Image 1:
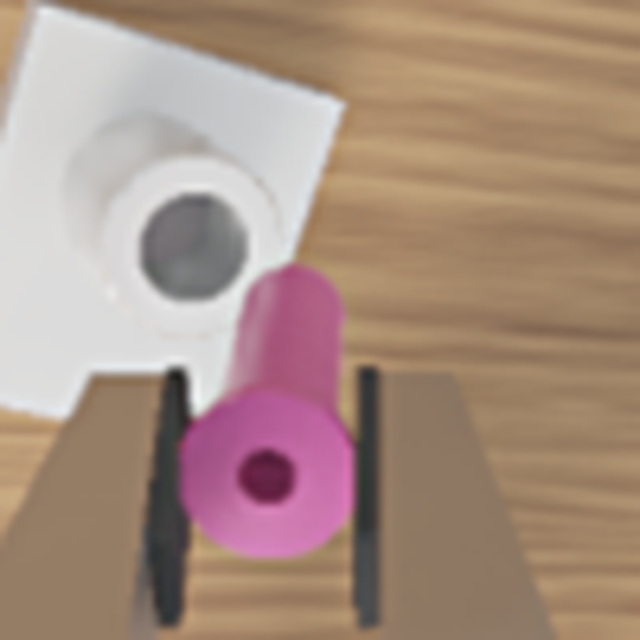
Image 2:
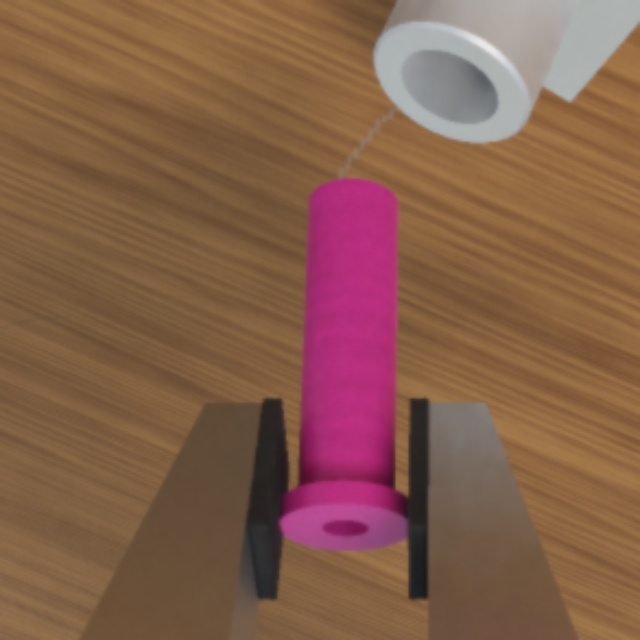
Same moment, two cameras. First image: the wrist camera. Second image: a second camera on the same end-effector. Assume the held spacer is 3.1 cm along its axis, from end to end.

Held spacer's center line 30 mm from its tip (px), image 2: (345, 511)
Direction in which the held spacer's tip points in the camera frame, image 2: [0.00, -0.93, 0.36]
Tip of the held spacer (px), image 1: (291, 314)
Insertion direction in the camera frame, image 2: [0.36, -0.87, 0.35]
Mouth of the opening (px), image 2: (449, 88)
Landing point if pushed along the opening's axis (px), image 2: (417, 70)
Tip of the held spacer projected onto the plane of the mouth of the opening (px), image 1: (231, 256)
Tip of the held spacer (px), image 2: (353, 204)
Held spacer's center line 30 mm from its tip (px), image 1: (269, 467)
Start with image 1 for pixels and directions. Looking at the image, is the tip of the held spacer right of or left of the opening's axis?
Right
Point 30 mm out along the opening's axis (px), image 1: (310, 365)
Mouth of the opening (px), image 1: (194, 248)
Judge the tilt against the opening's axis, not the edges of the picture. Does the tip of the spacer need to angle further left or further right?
Further left
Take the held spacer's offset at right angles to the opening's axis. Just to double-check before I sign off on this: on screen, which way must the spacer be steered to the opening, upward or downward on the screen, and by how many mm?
Upward, 1 mm
